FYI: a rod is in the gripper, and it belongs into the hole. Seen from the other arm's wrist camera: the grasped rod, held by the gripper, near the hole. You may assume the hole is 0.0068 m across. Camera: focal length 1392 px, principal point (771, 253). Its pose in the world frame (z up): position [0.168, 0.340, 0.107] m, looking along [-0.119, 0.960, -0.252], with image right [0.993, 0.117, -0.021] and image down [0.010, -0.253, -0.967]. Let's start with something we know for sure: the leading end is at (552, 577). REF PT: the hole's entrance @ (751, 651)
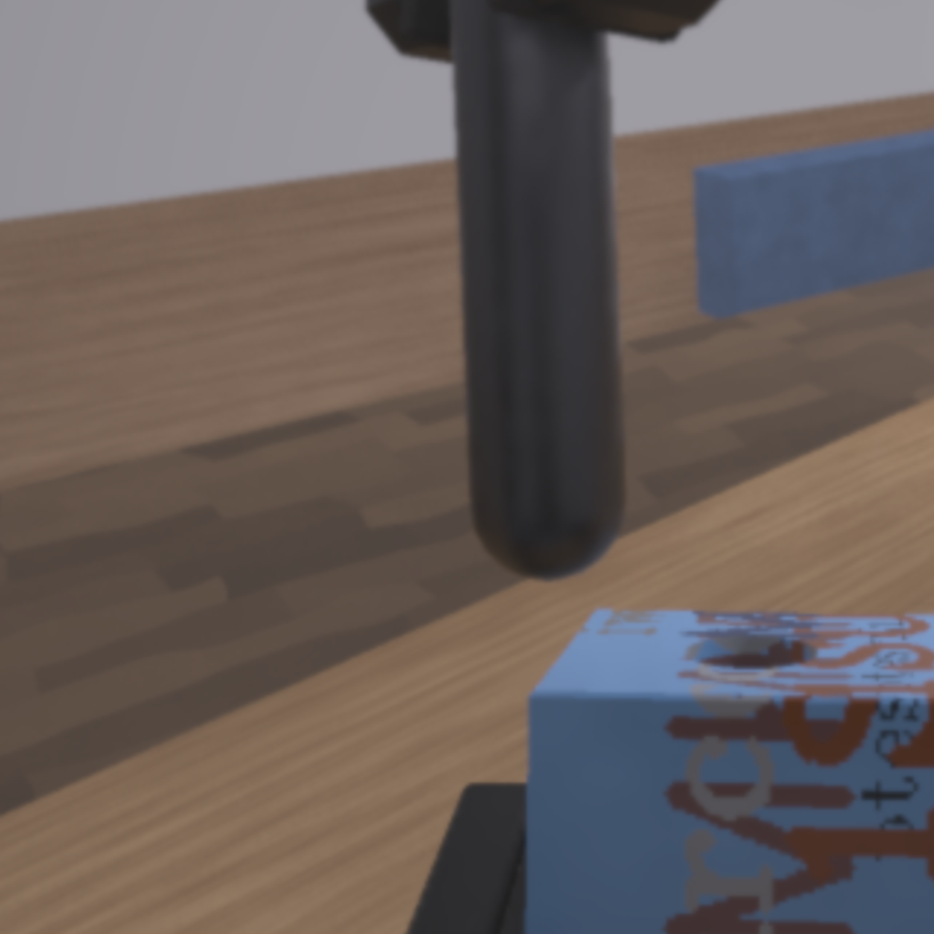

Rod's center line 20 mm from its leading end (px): (533, 103)
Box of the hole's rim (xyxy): [685, 635, 817, 669]
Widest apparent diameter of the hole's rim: 133 px
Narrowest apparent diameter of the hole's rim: 33 px
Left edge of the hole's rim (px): (685, 652)
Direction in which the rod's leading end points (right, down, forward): [0.04, 1.00, 0.00]
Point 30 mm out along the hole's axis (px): (754, 69)
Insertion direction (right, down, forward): [-0.01, 1.00, -0.03]

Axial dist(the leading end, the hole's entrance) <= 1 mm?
No
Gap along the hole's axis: 6.3 mm
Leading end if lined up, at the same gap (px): (752, 528)
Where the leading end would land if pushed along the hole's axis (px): (550, 727)

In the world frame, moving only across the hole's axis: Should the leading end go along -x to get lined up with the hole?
No

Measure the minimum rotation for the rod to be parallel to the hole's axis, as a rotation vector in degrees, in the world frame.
[-2, 2, -1]

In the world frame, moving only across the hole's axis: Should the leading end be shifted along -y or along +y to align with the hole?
+y

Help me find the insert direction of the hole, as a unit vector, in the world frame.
[0.01, -0.29, -0.96]

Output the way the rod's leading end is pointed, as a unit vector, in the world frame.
[0.05, -0.25, -0.97]

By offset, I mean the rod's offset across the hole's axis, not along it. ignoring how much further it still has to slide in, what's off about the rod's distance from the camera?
it's too close
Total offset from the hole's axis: 15.3 mm
